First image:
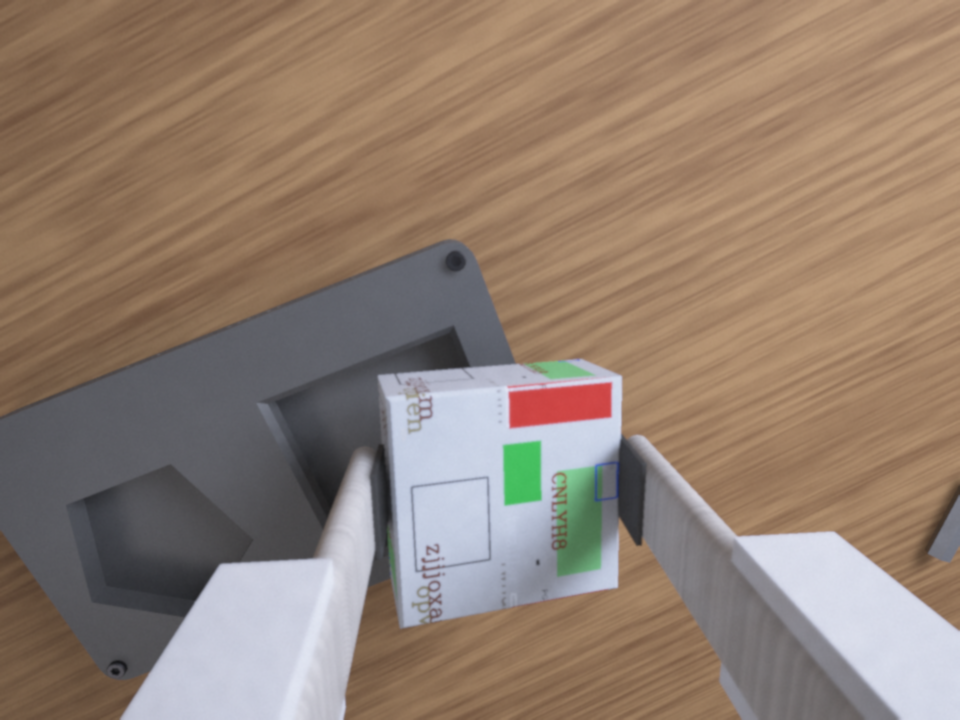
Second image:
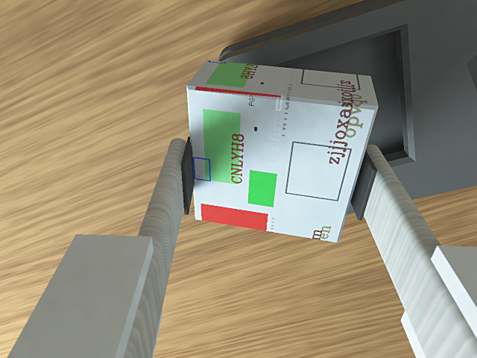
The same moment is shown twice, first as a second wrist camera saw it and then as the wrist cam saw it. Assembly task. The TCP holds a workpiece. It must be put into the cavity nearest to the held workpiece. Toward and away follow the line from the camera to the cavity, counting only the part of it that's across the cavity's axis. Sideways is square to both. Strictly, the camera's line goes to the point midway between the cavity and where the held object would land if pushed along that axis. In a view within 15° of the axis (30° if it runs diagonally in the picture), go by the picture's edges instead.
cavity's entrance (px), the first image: (396, 454)
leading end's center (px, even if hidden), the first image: (485, 465)
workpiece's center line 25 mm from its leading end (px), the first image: (513, 502)
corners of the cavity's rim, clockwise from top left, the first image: (265, 406), (449, 333), (517, 499), (348, 564)
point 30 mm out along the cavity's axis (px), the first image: (389, 504)
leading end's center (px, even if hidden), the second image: (278, 137)
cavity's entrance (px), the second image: (336, 120)
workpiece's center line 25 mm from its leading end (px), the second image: (270, 174)
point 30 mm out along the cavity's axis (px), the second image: (354, 155)
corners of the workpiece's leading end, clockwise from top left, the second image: (210, 61), (366, 77), (335, 199), (212, 181)
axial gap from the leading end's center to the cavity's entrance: 14 mm
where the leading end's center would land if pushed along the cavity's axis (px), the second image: (276, 122)
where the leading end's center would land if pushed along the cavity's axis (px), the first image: (481, 444)
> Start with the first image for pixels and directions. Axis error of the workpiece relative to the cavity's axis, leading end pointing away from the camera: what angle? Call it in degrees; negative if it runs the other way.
3.9
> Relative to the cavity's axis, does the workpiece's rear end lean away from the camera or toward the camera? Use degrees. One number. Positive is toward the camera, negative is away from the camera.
3.9
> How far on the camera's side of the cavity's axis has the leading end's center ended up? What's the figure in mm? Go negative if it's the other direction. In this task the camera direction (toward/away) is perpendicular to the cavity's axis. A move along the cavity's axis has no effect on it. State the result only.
2
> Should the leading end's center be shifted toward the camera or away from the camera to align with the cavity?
away
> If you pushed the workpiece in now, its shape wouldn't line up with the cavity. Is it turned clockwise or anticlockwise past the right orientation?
It's turned clockwise past it.
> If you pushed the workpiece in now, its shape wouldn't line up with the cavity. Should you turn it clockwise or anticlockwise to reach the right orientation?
Turn it anticlockwise.
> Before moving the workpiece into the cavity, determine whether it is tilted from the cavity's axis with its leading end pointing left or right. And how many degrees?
left, 9.8 deg
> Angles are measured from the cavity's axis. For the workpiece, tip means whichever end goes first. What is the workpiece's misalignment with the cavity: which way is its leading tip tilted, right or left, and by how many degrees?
Left, 9.8 degrees
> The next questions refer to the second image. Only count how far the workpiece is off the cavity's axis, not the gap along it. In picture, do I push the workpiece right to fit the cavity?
Yes
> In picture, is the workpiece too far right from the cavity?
No
